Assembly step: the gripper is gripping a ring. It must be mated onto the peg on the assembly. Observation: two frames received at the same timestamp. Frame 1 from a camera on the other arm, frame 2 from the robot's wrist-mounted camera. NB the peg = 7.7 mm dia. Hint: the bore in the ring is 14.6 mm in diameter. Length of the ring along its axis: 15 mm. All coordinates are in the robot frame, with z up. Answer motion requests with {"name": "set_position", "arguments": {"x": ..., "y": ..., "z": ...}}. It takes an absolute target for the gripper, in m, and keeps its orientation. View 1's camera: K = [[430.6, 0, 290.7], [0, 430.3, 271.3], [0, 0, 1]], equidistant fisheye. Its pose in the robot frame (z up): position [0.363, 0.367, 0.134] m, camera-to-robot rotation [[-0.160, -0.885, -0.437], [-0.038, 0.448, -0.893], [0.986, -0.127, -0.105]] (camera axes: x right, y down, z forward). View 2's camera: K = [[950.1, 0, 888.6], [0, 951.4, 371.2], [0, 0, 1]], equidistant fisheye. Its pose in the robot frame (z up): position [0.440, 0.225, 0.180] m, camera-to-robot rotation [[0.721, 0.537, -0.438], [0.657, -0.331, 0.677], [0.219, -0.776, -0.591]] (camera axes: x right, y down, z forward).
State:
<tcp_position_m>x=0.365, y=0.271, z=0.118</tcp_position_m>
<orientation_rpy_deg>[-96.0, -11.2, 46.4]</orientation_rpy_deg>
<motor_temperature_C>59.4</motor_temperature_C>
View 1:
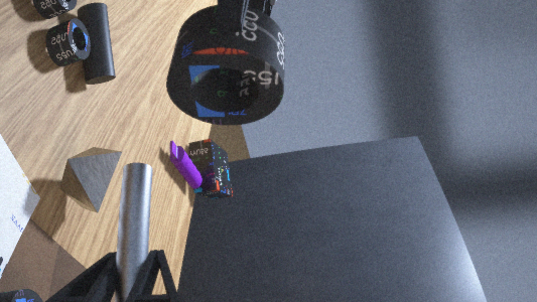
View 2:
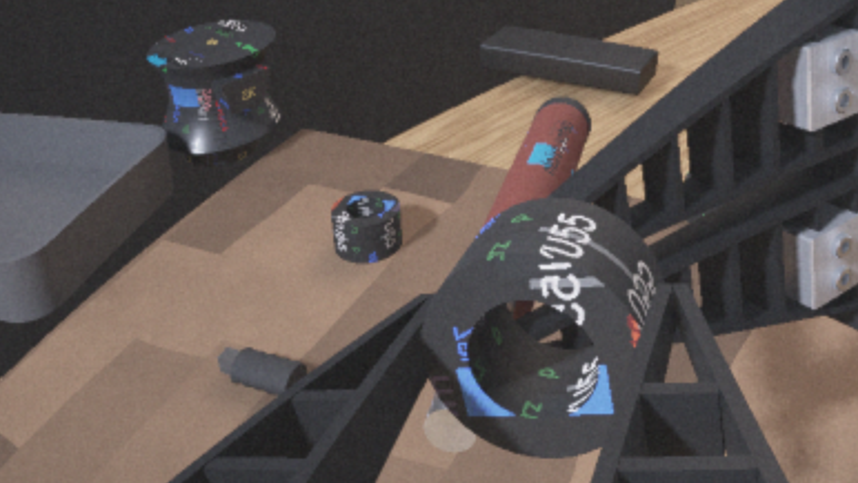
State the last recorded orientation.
[-96.0, -11.2, 46.4]

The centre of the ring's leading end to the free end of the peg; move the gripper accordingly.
{"name": "set_position", "arguments": {"x": 0.350, "y": 0.261, "z": 0.090}}
